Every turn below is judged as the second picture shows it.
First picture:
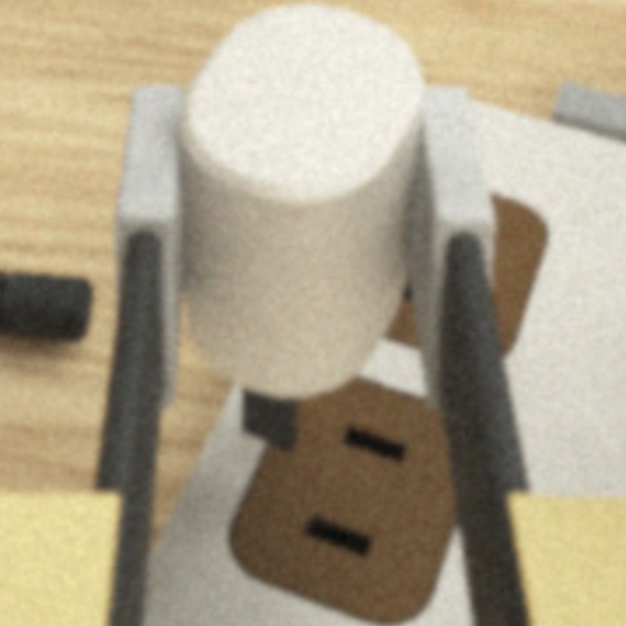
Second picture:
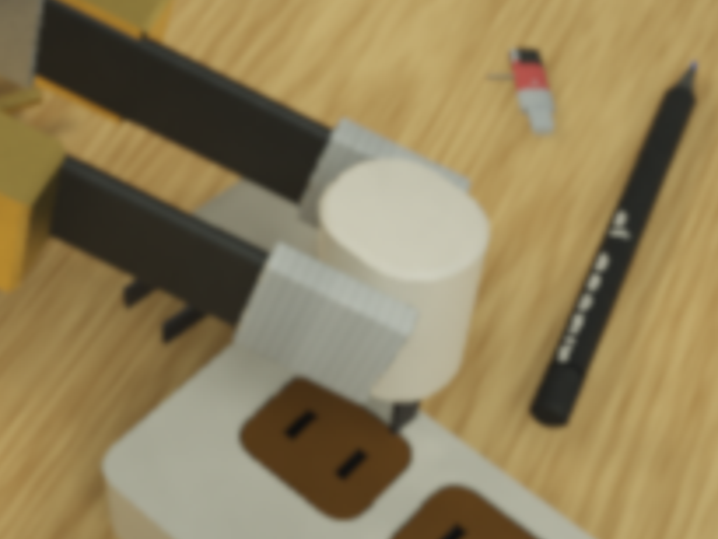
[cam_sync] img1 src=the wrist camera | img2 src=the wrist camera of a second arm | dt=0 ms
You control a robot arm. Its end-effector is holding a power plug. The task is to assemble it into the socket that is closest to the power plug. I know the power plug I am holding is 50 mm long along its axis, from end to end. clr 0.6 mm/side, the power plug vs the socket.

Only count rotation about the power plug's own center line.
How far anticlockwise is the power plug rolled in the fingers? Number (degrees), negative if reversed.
-26
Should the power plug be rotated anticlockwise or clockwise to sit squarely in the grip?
anticlockwise
